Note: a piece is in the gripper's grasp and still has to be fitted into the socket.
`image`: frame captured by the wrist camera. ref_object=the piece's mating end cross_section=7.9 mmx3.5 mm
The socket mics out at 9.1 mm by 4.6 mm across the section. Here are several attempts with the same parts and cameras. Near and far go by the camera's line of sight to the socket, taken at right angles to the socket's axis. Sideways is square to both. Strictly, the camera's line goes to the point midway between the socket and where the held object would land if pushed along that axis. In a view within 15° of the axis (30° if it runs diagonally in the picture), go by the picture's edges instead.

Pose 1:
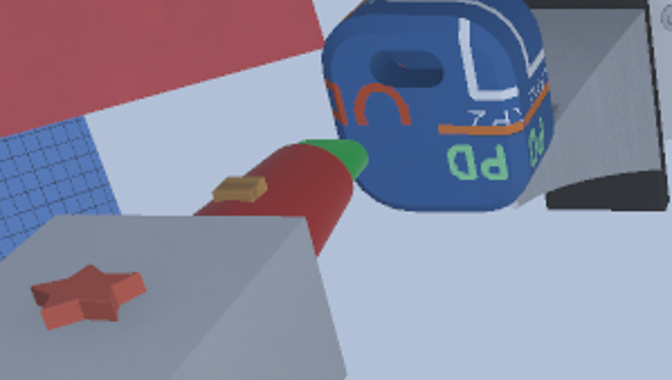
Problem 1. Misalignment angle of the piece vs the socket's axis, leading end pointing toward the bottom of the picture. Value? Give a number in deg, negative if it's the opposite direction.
0

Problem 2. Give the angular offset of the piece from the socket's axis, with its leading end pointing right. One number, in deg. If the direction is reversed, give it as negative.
0

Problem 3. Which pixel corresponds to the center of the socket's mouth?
(406, 69)

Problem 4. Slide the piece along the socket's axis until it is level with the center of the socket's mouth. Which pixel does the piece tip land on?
(406, 69)

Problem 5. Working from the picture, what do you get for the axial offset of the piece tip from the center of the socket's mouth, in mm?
26.1

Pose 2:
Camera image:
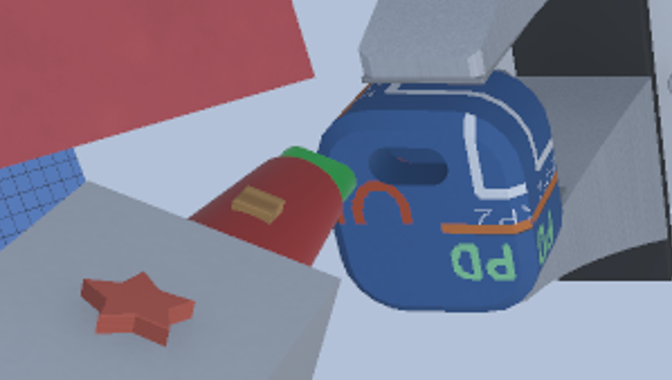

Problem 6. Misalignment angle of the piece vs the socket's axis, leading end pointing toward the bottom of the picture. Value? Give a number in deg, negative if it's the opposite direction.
1

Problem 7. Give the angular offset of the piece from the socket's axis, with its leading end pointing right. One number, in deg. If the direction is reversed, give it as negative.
-1

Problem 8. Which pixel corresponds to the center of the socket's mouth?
(408, 166)

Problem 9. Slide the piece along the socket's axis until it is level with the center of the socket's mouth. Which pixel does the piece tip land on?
(350, 135)

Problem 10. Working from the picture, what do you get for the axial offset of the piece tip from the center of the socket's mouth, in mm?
9.7

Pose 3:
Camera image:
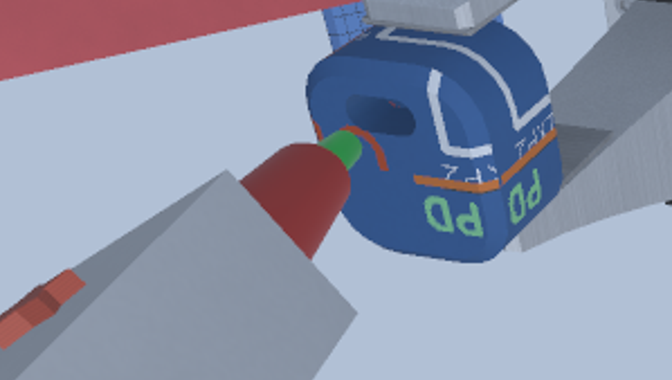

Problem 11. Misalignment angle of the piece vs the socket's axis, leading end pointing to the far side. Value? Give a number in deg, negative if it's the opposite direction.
15

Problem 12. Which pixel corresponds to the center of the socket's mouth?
(380, 115)

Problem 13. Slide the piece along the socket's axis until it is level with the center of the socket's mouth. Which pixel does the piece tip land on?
(398, 103)

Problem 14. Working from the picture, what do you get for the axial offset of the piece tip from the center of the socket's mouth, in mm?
13.0

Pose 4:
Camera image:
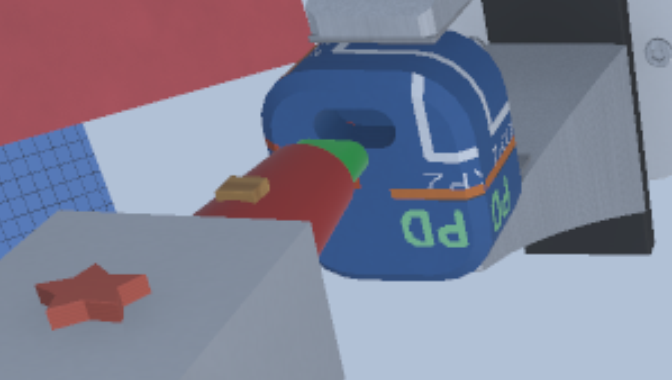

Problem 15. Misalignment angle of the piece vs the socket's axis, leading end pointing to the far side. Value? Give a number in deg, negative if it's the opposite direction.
0

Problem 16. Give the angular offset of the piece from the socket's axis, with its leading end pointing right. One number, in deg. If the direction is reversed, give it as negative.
0

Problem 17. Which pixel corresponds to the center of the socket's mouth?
(354, 128)

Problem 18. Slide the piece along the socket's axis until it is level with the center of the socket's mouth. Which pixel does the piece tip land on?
(354, 129)

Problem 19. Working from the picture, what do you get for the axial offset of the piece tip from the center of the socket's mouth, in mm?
6.9
